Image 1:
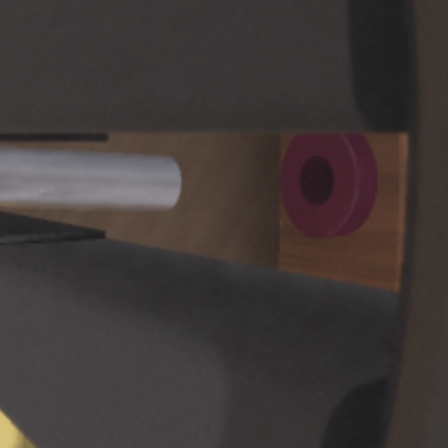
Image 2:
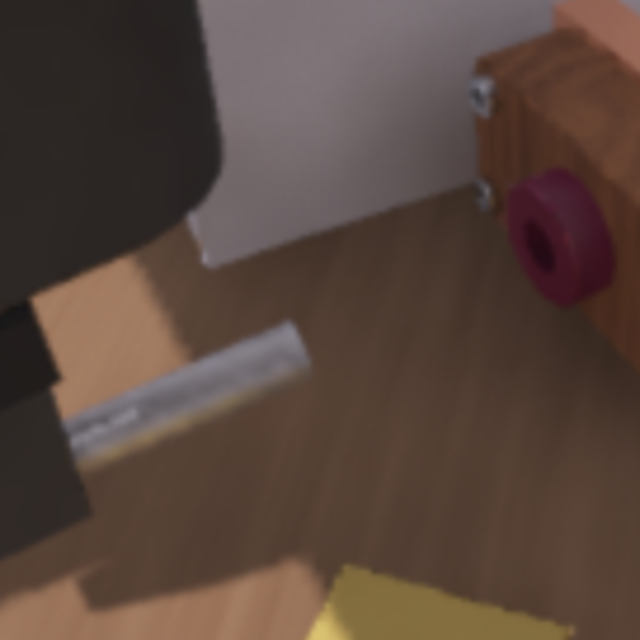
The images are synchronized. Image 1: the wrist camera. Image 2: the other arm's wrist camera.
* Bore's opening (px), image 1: (316, 180)
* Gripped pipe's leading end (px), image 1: (164, 183)
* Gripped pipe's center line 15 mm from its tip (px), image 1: (89, 180)
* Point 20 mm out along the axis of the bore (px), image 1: (246, 182)
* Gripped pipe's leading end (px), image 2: (300, 350)
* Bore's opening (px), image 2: (539, 246)
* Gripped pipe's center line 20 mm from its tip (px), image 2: (168, 407)
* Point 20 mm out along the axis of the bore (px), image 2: (422, 296)
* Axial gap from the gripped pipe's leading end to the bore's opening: 40 mm
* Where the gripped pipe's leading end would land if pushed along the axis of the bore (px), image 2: (539, 246)
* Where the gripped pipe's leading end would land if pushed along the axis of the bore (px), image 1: (316, 180)

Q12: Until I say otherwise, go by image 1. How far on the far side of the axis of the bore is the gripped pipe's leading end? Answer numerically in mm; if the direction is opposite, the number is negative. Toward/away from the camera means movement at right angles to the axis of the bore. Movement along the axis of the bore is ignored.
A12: 0

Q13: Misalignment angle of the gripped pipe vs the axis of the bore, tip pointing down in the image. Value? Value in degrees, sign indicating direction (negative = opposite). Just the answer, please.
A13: 2

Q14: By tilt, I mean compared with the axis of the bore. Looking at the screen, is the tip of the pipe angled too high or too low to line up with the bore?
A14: Too low

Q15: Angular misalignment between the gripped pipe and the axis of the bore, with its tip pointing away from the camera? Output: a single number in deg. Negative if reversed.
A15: -1

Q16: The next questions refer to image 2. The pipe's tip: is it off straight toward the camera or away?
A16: Toward, by 2°.

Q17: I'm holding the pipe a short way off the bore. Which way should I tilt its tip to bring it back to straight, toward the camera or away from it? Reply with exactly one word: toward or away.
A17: away
